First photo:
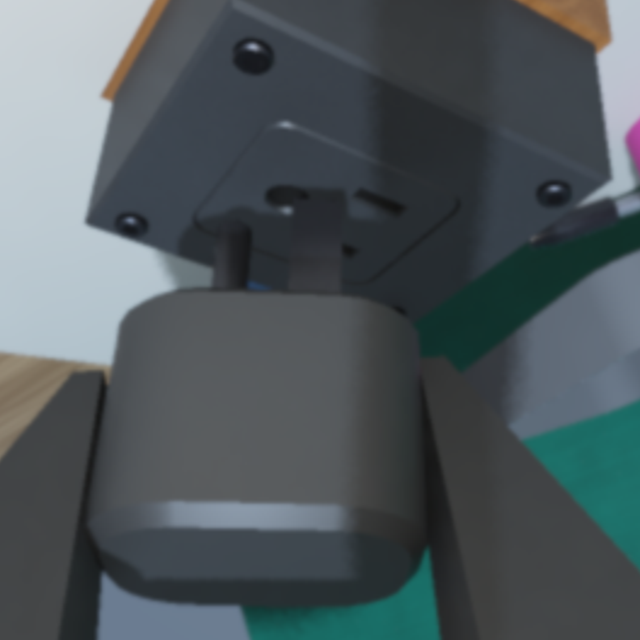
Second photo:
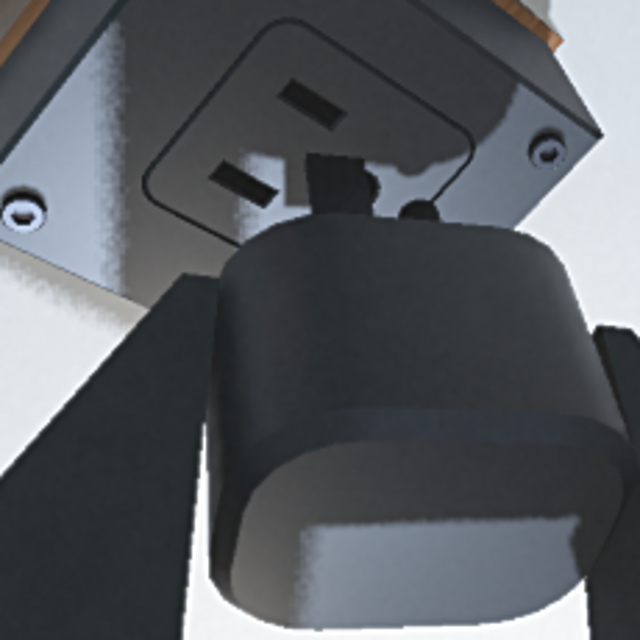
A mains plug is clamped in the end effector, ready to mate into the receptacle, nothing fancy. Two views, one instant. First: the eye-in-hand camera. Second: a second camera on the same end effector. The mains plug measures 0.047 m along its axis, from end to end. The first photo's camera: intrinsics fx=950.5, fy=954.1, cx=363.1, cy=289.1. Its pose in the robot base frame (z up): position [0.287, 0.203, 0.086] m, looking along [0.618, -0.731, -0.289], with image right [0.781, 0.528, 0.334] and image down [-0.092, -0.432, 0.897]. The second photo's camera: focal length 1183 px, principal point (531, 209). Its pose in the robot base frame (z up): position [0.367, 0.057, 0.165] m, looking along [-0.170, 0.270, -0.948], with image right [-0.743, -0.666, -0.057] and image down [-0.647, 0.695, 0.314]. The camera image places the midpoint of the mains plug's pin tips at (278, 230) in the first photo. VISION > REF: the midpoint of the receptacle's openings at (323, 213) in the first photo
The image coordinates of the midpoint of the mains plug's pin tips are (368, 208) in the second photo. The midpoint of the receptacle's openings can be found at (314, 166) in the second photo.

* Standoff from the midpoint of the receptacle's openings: 4.8 mm
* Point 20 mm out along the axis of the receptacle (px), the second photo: (338, 271)
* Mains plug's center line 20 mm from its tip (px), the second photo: (390, 327)
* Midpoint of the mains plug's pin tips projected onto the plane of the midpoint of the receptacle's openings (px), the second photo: (361, 185)
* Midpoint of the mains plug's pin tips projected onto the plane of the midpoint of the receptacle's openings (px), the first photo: (281, 201)
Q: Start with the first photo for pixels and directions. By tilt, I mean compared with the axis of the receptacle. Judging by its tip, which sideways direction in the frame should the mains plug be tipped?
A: Right
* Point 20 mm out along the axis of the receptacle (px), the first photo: (315, 339)
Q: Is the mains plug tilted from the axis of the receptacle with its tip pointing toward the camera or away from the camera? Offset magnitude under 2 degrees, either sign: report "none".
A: Away
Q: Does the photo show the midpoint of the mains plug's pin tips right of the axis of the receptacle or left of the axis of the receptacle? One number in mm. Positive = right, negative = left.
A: -6.0
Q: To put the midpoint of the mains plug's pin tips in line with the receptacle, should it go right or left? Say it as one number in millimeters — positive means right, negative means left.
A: 6.0
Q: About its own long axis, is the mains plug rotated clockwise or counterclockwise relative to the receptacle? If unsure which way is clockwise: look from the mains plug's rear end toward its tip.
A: Counterclockwise
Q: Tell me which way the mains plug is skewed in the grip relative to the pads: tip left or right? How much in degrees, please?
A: Right, 5 degrees
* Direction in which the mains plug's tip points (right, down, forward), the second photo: [-0.22, -0.61, 0.76]
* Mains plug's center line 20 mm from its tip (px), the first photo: (270, 357)
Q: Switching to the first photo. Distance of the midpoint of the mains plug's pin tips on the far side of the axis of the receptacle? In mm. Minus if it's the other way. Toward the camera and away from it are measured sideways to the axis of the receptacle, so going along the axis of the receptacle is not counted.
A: -1.8
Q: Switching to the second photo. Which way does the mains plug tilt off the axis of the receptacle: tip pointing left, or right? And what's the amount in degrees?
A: Right, 3 degrees
